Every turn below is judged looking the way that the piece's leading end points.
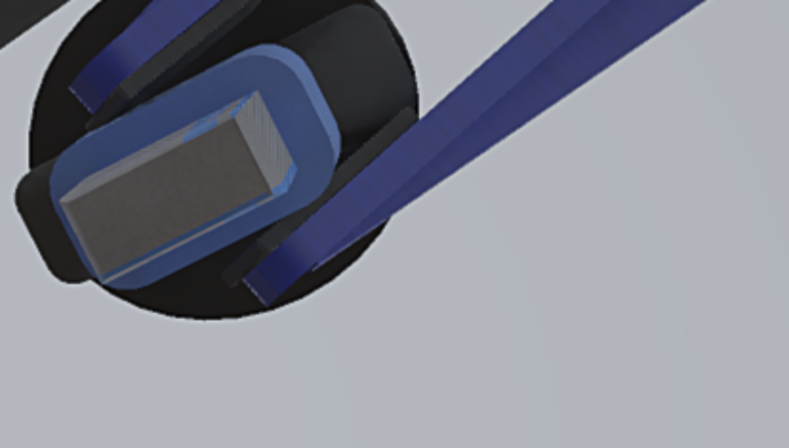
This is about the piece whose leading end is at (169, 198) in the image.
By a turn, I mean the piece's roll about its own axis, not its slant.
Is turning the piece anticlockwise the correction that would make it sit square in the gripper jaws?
No
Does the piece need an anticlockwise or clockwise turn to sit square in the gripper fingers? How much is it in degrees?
16° clockwise
